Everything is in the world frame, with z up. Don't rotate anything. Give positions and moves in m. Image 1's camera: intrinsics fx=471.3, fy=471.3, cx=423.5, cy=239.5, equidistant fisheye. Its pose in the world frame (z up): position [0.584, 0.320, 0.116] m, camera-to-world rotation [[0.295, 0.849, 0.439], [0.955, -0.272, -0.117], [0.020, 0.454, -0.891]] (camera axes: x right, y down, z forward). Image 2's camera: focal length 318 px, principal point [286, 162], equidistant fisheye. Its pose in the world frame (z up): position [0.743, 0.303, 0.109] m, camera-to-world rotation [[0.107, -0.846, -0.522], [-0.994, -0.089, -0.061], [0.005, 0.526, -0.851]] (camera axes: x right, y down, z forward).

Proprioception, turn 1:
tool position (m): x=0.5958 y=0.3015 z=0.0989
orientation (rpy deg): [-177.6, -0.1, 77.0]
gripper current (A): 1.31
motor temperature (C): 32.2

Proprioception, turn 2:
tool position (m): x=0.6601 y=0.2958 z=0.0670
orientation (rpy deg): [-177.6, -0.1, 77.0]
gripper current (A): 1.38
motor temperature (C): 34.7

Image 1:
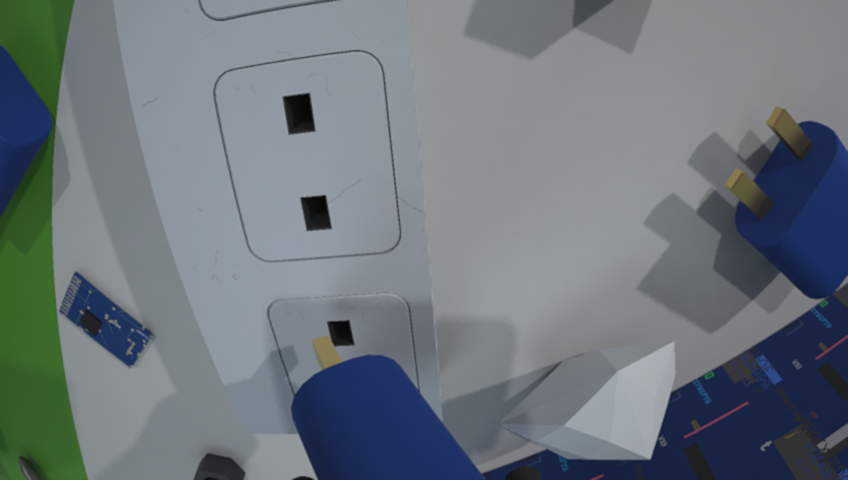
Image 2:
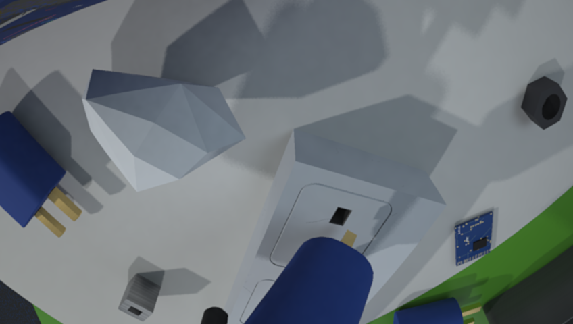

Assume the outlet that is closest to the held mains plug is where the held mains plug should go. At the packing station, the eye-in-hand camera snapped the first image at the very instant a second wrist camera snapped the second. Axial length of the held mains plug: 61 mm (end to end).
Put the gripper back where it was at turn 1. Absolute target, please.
x=0.5958 y=0.3015 z=0.0989
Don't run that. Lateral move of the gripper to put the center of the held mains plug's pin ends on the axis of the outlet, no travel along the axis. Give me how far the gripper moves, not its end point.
x=0.0034 y=0.0026 z=0.0000
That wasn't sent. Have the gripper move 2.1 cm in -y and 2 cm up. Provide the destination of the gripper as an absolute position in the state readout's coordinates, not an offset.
x=0.6601 y=0.2748 z=0.0870
